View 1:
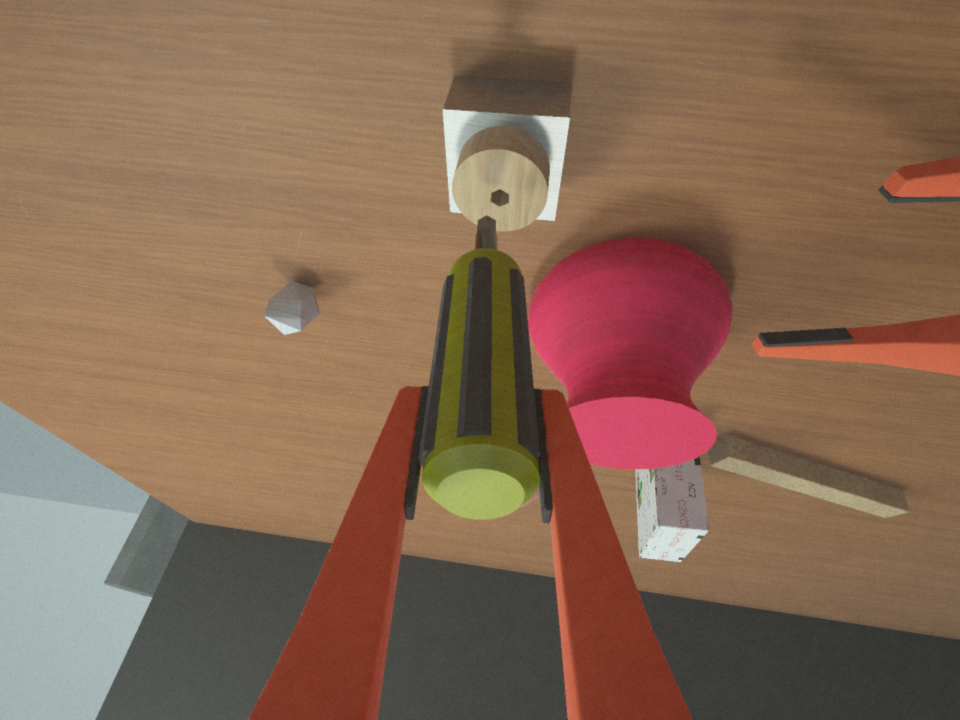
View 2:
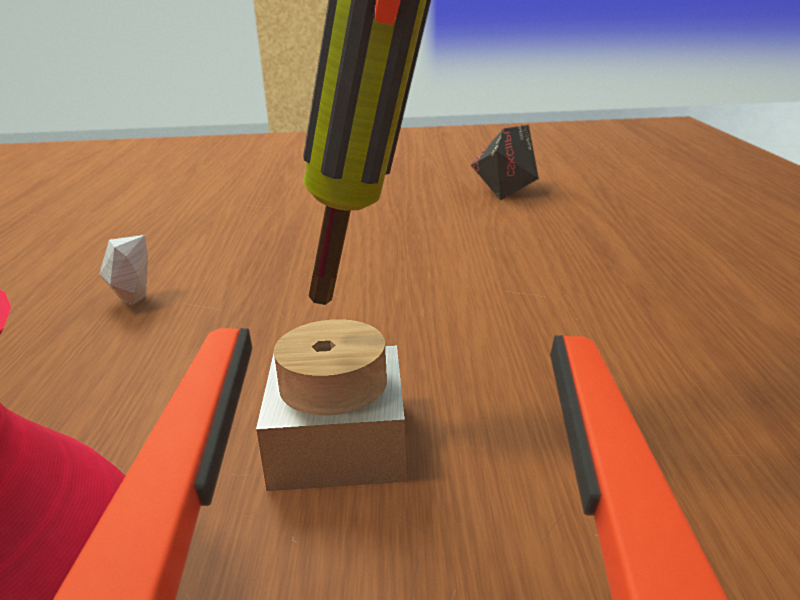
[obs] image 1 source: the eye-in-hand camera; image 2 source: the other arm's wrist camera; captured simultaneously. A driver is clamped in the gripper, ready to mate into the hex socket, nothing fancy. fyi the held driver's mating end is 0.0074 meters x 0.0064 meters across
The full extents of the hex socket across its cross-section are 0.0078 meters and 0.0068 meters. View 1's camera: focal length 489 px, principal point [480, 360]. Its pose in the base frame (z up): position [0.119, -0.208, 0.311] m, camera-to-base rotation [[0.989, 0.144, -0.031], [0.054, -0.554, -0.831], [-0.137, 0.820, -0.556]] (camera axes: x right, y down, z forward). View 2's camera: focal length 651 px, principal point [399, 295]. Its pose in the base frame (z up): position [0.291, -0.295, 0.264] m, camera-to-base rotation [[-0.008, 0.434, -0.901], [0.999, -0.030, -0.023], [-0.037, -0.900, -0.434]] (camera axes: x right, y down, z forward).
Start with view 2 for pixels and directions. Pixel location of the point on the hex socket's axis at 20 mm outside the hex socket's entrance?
[317, 289]
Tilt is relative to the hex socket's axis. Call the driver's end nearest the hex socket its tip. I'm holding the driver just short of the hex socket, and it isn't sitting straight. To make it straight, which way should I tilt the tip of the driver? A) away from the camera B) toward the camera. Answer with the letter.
B
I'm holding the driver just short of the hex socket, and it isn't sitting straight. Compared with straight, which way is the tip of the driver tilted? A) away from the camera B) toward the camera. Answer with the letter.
A
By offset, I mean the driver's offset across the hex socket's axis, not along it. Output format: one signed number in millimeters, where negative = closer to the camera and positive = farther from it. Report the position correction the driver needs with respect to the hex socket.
-3
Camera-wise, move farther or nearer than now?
Nearer
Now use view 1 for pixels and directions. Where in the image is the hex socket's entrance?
[499, 198]
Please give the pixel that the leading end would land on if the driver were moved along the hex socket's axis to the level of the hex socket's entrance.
[491, 197]
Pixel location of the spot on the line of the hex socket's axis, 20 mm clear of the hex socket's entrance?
[493, 234]
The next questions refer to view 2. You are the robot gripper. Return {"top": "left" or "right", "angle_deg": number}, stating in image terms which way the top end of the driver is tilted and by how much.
{"top": "right", "angle_deg": 14.2}
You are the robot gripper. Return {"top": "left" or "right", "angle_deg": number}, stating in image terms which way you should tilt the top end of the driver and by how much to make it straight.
{"top": "left", "angle_deg": 14.2}
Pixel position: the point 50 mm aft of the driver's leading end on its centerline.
[350, 148]
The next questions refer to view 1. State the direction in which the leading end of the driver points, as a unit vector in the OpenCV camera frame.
[0.02, -0.65, 0.76]
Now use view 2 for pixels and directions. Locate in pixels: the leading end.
[319, 299]
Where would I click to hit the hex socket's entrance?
[323, 346]
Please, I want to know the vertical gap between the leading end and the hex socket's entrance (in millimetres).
15 mm
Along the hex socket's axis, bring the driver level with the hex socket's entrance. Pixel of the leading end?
[324, 341]
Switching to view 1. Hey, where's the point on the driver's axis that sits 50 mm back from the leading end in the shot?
[484, 305]
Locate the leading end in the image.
[486, 224]
